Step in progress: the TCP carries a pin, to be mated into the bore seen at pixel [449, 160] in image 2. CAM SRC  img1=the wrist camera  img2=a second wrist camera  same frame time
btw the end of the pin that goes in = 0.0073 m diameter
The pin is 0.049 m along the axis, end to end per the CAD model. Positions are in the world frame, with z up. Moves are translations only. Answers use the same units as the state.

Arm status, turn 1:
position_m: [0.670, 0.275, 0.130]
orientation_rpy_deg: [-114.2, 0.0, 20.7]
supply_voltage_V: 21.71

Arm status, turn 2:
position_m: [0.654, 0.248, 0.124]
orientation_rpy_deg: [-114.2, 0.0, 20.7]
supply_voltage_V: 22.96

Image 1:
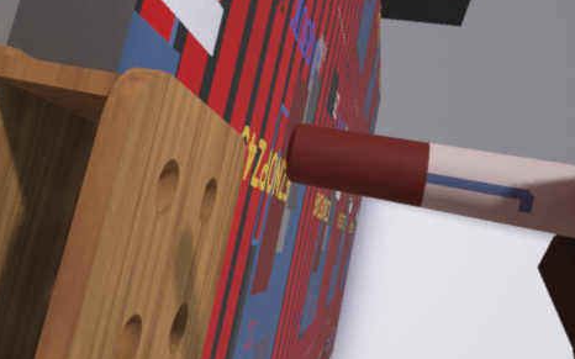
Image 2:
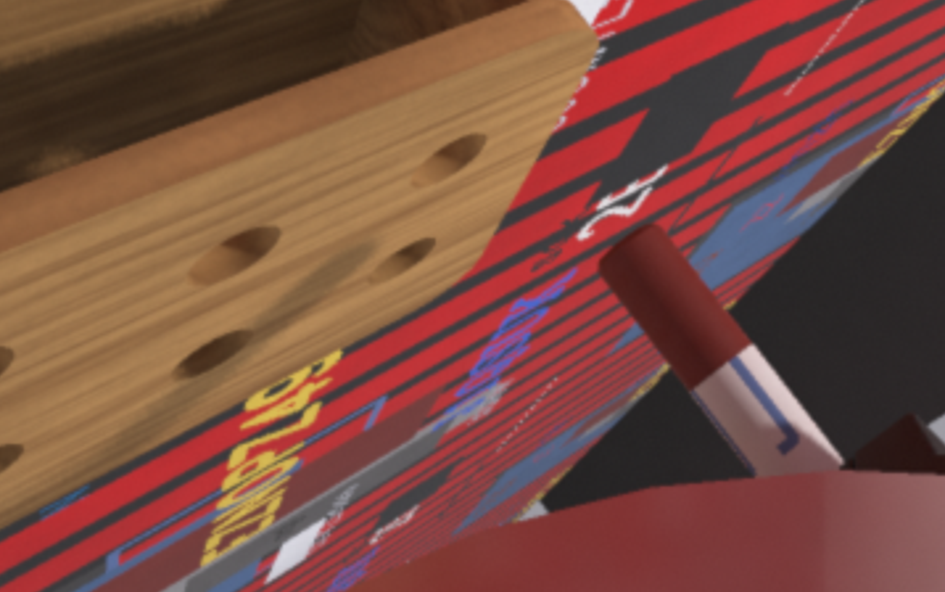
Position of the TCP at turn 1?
[0.670, 0.275, 0.130]
